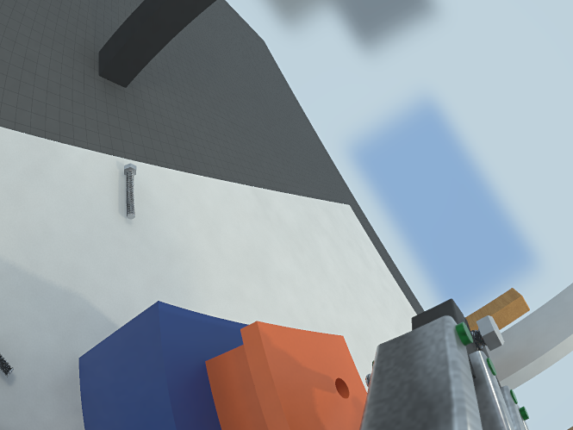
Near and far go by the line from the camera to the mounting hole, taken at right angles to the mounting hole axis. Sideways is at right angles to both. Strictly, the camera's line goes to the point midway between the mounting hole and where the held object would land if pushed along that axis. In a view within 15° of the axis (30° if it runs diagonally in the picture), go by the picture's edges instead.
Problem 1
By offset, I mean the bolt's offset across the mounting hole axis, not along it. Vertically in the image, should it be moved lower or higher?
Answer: Higher

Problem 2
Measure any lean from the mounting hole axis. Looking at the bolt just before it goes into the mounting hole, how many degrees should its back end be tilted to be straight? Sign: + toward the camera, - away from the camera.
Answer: -4°

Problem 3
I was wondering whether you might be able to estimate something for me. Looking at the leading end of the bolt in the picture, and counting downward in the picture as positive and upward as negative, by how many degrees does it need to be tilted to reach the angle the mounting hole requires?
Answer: +4°

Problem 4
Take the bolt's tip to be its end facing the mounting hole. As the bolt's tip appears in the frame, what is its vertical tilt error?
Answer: Tip tilted up

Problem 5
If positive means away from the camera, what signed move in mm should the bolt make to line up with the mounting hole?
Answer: -2.0 mm

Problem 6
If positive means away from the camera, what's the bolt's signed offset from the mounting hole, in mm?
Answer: +2.0 mm
